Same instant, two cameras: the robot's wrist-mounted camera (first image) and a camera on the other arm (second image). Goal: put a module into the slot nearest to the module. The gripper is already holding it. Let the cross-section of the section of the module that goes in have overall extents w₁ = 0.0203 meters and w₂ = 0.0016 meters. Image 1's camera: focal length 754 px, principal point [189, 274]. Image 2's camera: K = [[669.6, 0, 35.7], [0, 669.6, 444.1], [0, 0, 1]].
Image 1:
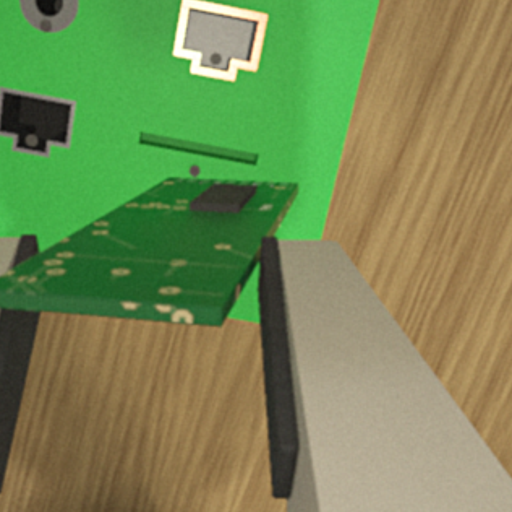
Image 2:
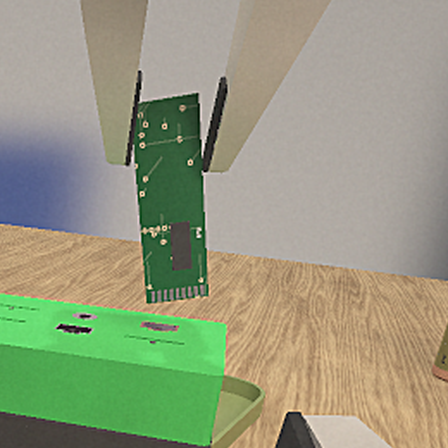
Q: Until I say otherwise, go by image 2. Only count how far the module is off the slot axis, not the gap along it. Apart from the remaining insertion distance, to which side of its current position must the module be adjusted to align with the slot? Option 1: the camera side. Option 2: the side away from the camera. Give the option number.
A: 2
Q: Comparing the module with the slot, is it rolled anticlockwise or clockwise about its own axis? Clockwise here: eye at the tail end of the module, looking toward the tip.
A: Anticlockwise
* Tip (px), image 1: [232, 184]
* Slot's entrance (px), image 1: [198, 148]
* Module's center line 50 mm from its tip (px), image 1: [136, 271]
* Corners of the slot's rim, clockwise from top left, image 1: [140, 131], [259, 154], [256, 165], [138, 143]
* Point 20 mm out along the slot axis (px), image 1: [198, 167]
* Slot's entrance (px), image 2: [154, 339]
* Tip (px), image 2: [177, 299]
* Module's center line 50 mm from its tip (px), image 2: [166, 137]
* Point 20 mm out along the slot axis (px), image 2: [162, 282]
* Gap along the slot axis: 15.4 mm
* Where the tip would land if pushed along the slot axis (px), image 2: [170, 344]
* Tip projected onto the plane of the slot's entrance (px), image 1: [229, 168]
